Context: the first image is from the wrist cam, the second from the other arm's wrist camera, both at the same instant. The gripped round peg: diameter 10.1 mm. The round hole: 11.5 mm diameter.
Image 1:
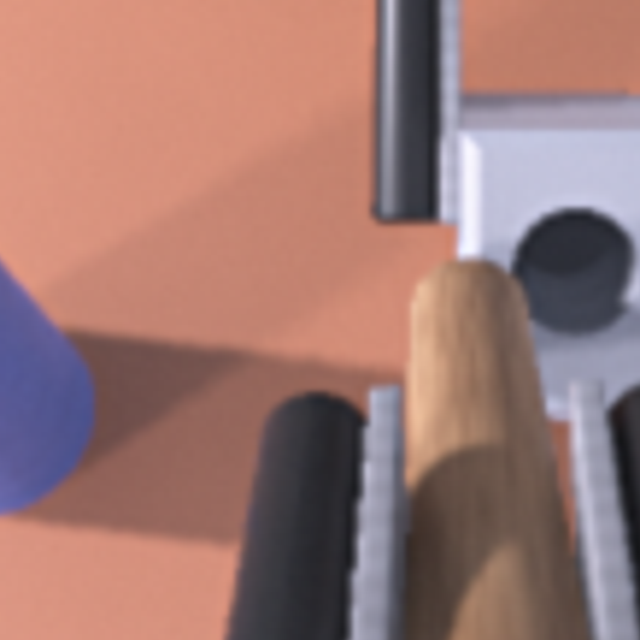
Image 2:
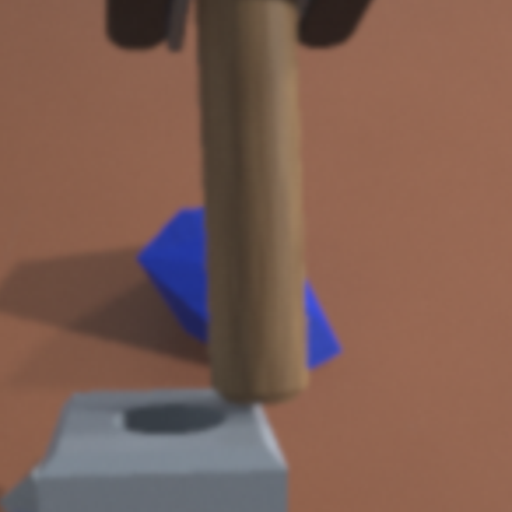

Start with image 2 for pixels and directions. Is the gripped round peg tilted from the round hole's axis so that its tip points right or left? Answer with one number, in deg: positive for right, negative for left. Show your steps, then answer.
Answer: Tip at (259,398)
30 mm back along its center line: (248,108)
If it were straight, that would be at (256,106)
The difference has a component of 6.9 px left
At about 9.96 px/mm, that's 6.9 / 9.96 = 0.7 mm
Its rear end leans asin(0.7 / 30) = 1° that way, so its tip points right
=> 1
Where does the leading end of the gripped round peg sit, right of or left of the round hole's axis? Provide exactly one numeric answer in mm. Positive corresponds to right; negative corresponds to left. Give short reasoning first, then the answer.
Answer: Tip at (259,398), round hole at (169,418)
Gap along the axis ≈ 1.0 mm
Pushed straight in, it lands at (259,408)
Its miss has a component of 90.4 px right
Scale that way ≈ 9.72 px/mm
Offset = 90.4 / 9.72 = 9.3 mm
=> 9.3
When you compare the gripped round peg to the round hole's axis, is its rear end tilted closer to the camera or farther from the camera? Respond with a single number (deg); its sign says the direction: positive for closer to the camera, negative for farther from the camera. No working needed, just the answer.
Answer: -4
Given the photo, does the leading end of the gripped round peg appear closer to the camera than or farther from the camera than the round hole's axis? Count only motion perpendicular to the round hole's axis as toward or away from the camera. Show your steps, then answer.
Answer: Image 2: tip at (259,398), round hole at (169,418)
Image 1: tip at (468,307), round hole at (576,271)
Let g be the gap along the axis, d the offset away from image 2's camera, and s the offset to the right in image 2
s ≈ 9.3 mm
In image 2 it looks 1.8 mm out along the axis: 0.96 g + 0.27 d - 0.01 s = 1.8
In image 1 it looks 0.2 mm out along the axis: 0.25 g + 0.9 d - 0.35 s = 0.2
Solving: g = 1.0 mm, d = 3.6 mm
=> Farther
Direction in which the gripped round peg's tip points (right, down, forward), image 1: [-0.03, -0.10, 0.99]
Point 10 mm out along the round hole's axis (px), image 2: (167,321)
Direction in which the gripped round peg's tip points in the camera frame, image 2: [0.05, 1.00, 0.08]
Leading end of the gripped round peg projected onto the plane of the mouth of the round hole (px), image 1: (468,304)
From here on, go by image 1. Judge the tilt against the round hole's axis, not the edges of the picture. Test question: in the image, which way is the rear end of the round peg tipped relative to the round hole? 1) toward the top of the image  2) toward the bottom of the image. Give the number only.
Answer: 2
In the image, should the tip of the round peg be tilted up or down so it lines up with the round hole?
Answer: down
